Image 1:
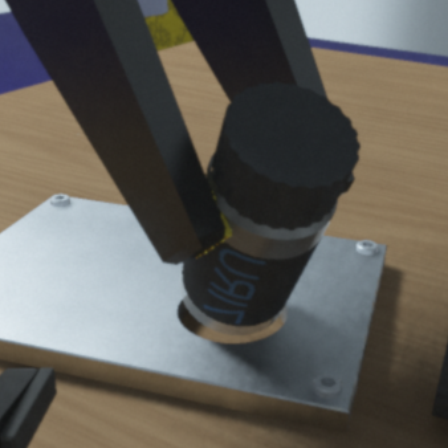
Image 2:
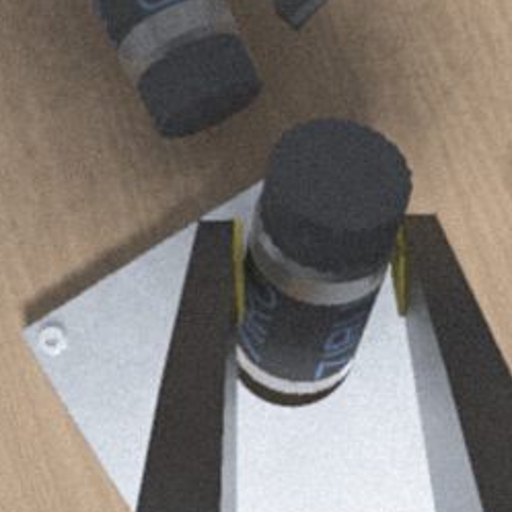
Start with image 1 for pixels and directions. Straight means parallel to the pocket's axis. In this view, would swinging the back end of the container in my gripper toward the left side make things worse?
No

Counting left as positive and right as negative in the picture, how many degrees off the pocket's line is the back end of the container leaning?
-11°

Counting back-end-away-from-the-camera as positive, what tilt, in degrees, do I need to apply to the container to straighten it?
27 degrees
